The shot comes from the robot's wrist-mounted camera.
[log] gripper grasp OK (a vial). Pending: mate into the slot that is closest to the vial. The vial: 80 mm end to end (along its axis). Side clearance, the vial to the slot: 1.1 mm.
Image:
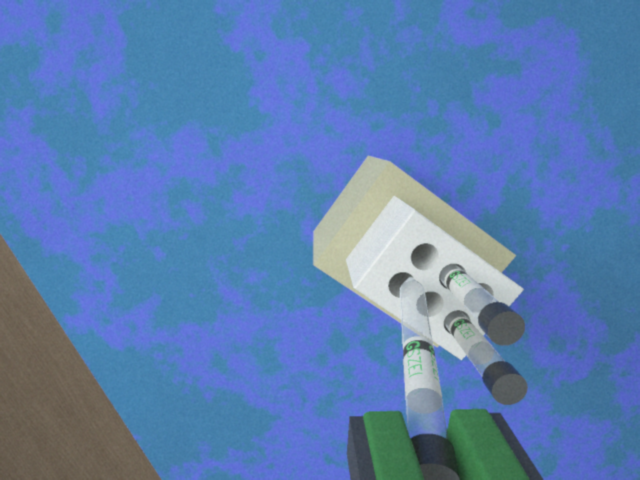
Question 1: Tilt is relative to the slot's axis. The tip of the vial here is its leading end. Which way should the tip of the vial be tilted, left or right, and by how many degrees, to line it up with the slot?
Left, 10 degrees
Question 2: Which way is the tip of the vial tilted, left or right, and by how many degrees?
Right, 10 degrees
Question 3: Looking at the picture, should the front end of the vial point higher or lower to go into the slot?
lower
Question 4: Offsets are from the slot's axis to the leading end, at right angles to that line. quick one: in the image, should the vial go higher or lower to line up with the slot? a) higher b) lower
b
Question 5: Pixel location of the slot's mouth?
(402, 285)
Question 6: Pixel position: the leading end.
(410, 279)
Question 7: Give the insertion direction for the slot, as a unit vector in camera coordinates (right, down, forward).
[-0.02, -0.25, 0.97]
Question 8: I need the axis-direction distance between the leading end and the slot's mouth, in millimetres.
3 mm
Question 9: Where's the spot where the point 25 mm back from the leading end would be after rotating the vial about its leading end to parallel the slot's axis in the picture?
(429, 306)
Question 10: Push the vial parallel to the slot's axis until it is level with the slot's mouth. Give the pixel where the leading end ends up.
(408, 277)
